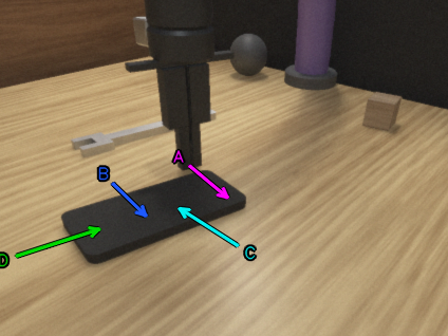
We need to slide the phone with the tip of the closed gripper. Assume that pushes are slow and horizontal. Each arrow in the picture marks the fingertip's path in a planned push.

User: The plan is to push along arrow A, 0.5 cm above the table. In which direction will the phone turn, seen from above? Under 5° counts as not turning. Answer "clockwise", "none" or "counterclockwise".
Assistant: clockwise
